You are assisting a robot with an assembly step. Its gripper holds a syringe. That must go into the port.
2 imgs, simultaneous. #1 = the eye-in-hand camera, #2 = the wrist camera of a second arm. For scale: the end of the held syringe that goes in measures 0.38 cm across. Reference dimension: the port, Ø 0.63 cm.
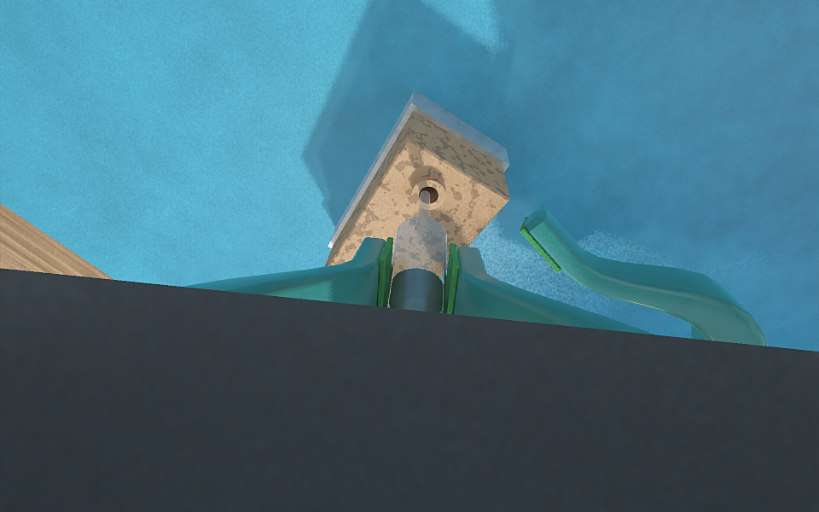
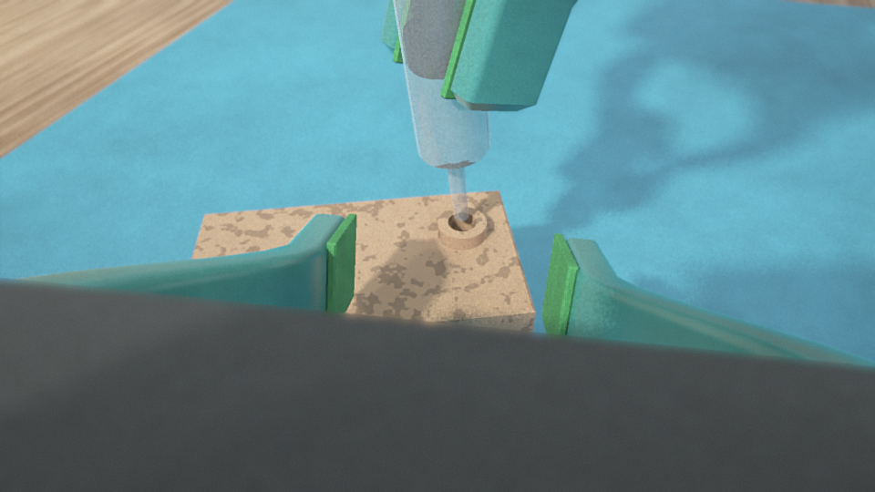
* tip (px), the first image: (425, 194)
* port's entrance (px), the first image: (428, 195)
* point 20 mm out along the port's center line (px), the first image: (425, 231)
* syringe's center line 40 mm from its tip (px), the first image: (416, 291)
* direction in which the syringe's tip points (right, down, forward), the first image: [0.08, -0.71, 0.70]
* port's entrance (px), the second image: (462, 222)
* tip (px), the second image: (461, 216)
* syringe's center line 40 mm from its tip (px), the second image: (443, 49)
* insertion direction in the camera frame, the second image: [0.02, 0.73, 0.69]
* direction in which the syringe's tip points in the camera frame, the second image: [0.11, 0.67, 0.73]
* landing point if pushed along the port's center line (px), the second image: (461, 218)
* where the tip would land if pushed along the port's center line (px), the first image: (425, 193)

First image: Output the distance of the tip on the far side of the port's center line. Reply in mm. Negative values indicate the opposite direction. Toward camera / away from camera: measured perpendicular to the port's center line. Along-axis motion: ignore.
-0.5

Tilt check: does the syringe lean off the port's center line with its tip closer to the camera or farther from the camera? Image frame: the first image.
closer

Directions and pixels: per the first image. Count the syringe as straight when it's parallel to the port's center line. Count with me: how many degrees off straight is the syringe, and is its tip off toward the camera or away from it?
6 degrees, toward the camera.
